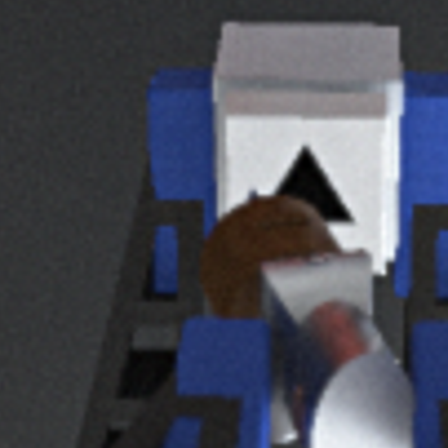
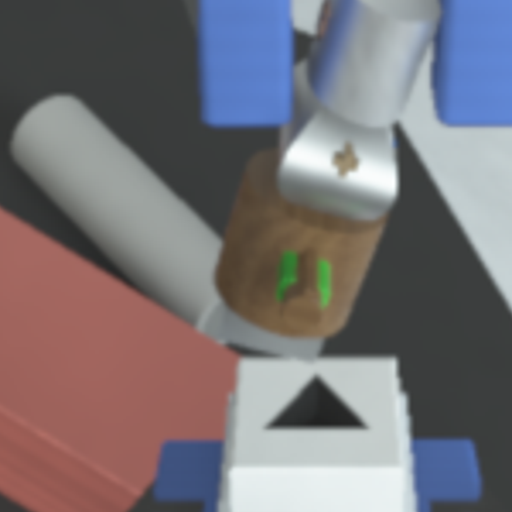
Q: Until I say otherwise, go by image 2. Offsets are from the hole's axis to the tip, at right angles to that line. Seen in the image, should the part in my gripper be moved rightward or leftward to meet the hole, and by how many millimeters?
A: Rightward, 5.5 mm
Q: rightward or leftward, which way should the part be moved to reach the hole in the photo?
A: rightward
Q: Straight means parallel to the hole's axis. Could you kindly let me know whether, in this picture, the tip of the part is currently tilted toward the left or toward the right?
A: The tip is tilted toward the left.
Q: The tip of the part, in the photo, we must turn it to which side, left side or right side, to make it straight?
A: right
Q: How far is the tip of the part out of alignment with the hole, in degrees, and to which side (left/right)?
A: 18 degrees, left
